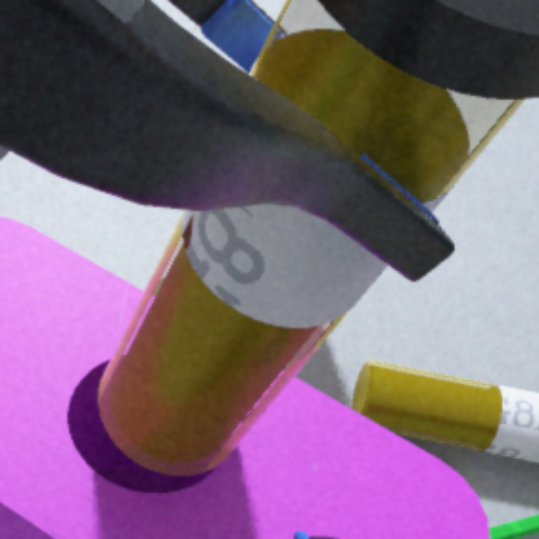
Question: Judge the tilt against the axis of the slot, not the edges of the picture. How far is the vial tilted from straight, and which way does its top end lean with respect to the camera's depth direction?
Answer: 2.7 degrees, top end toward the camera

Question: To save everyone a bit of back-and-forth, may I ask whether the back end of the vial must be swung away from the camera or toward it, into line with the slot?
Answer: Away

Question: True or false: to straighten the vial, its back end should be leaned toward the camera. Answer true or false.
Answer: false

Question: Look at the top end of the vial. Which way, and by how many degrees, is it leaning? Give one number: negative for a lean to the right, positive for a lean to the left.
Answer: -9.1°

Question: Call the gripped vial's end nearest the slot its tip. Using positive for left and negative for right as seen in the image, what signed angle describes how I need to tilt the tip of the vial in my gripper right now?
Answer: -9.1°

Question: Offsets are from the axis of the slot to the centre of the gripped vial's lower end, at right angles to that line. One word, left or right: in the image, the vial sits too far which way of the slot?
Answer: right

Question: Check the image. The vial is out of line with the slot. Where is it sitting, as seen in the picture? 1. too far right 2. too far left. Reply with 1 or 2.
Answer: 1
